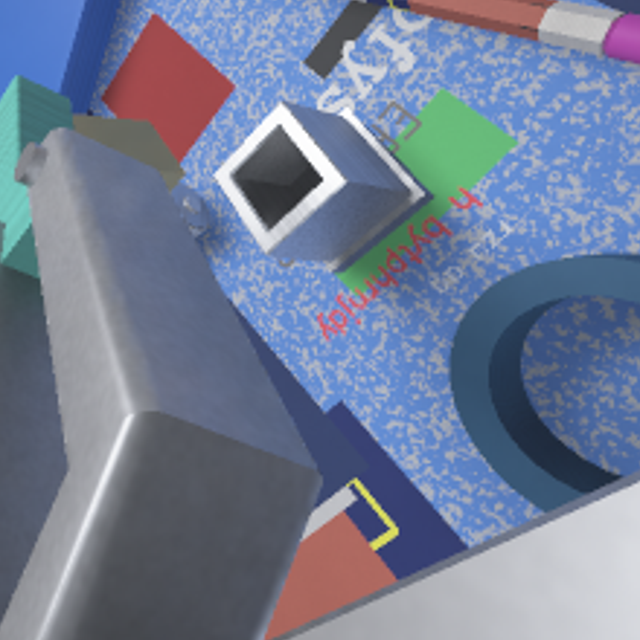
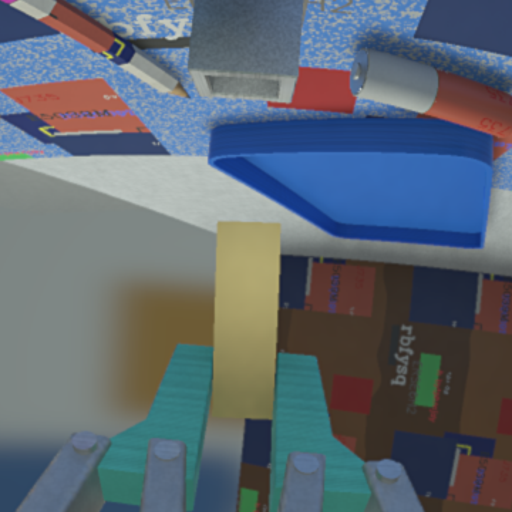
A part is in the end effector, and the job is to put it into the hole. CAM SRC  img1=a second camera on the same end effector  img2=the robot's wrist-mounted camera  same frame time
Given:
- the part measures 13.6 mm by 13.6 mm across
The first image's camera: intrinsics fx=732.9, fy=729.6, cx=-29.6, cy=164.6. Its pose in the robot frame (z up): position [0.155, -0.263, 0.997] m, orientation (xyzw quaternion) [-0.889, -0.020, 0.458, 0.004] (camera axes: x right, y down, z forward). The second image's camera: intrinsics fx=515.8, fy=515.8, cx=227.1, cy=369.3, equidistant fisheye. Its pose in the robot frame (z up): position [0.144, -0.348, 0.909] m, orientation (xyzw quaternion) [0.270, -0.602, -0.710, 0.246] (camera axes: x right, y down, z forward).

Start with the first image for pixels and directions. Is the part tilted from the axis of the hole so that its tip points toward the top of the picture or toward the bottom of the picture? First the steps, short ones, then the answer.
Tip at (147, 172)
10 mm back along its center line: (106, 170)
If it were straight, that would be at (106, 165)
The difference has a component of 4.9 px toward the bottom of the picture
At about 5.52 px/mm, that's 4.9 / 5.52 = 0.9 mm
Its rear end leans asin(0.9 / 10) = 5° that way, so its tip points toward the top of the picture
Final answer: Up
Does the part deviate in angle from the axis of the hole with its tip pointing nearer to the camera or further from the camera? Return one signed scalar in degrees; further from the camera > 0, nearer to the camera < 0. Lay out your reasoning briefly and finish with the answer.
If it were straight, the part would be seen about 47° from end-on
It's seen about 46° from end-on
Its rear end leans 47 - 46 = 1° nearer to the camera, so its tip points further from the camera
Final answer: 1
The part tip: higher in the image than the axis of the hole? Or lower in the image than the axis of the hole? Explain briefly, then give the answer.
Tip at (147, 172), hole at (273, 177)
Gap along the axis ≈ 32.2 mm
Pushed straight in, it lands at (261, 191)
Its miss has a component of 15.4 px toward the bottom of the picture
Scale that way ≈ 4.8 px/mm
Offset = 15.4 / 4.8 = 3.2 mm
Final answer: Lower
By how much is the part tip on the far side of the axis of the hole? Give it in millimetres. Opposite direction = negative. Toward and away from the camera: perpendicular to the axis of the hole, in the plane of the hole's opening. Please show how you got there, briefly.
The first image: tip at (147, 172), hole at (273, 177)
The second image: tip at (249, 224), hole at (243, 87)
Let g be the gap along the axis, d the offset away from the first image's camera, and s the offset downward in the first image
s ≈ 3.2 mm
In the first image it looks 21.6 mm out along the axis: 0.62 g + 0.79 d - 0.01 s = 21.6
In the second image it looks 30.8 mm out along the axis: 0.96 g + 0.2 d - 0.18 s = 30.8
Solving: g = 32.3 mm, d = 2.1 mm
Final answer: 2.1
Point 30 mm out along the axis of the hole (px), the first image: (167, 158)
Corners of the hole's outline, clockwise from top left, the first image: (278, 125), (321, 179), (267, 230), (230, 175)
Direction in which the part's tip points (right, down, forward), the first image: [0.86, 0.04, 0.51]
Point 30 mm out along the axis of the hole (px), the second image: (233, 213)
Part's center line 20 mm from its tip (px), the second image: (246, 311)
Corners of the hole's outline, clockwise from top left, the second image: (206, 76), (279, 81), (276, 98), (212, 93)
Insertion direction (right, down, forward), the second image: [0.08, -0.96, -0.27]
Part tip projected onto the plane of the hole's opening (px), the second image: (260, 88)
